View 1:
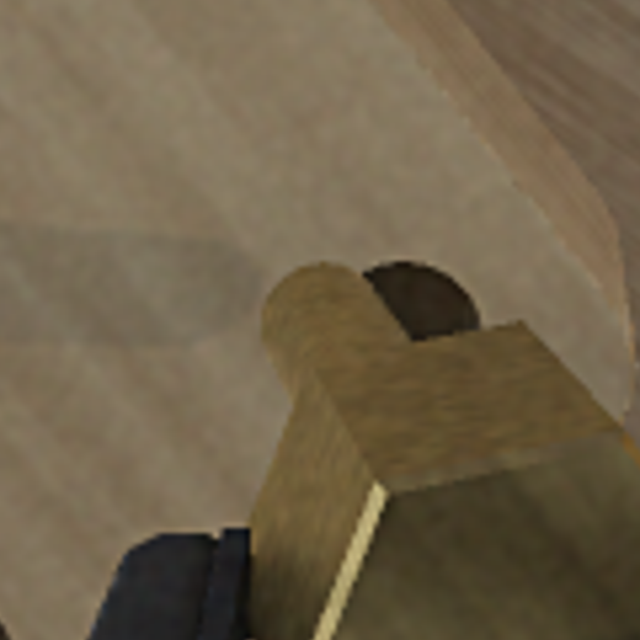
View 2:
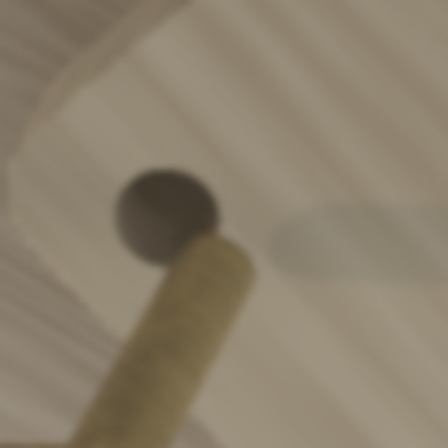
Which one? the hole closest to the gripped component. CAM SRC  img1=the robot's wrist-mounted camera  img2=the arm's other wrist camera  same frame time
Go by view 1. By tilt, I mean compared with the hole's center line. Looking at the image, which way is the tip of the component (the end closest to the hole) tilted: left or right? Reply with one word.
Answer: left

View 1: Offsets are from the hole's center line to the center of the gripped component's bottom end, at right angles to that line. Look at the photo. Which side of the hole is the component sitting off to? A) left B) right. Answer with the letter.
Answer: A

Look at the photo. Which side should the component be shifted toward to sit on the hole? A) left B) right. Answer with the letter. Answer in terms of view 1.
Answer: B

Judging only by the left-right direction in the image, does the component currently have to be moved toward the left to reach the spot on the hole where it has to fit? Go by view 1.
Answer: No

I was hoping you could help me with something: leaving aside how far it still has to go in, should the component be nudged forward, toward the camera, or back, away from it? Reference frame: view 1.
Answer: back

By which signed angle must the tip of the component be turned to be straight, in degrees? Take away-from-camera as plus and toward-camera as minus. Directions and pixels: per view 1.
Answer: -11°

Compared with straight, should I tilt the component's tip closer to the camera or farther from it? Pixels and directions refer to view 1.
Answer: Closer to the camera.

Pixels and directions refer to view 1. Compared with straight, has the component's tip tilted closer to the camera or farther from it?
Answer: Farther from the camera.
